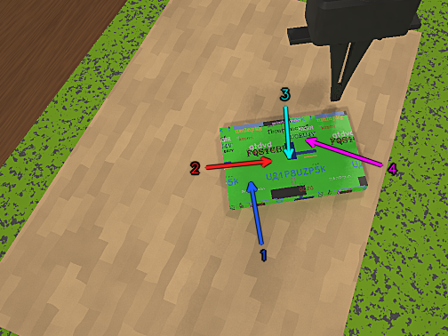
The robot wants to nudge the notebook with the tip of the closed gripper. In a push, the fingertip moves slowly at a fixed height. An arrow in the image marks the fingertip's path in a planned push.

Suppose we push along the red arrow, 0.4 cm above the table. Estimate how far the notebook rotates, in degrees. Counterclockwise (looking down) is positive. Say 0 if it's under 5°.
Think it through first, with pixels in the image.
The push goes from (207, 167) to (269, 161).
In the image, it goes mostly right.
The center of mass is at (290, 158).
The push's line passes through the center of mass.
Pushing right, through the center of mass, slides it with almost no turn.
Answer: 0
